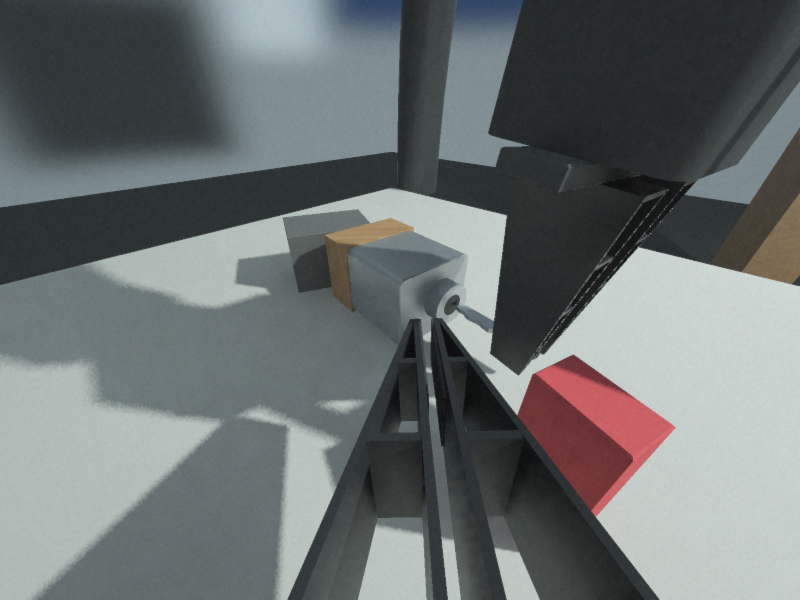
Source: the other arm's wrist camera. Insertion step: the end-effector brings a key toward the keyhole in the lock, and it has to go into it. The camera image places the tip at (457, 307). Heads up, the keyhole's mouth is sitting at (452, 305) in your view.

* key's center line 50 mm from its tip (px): (533, 351)
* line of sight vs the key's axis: 60.5 degrees
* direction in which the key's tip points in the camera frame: [-0.64, -0.43, 0.64]
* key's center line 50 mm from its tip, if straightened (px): (533, 351)
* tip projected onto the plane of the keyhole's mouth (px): (452, 303)

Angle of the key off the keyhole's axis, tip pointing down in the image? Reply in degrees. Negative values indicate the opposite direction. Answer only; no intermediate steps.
0.0

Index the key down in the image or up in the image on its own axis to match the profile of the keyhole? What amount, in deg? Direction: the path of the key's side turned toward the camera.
Unclear from this view: probably between 25.0 degrees up and 9.0 degrees down. I'd look again from closer, or from another side.
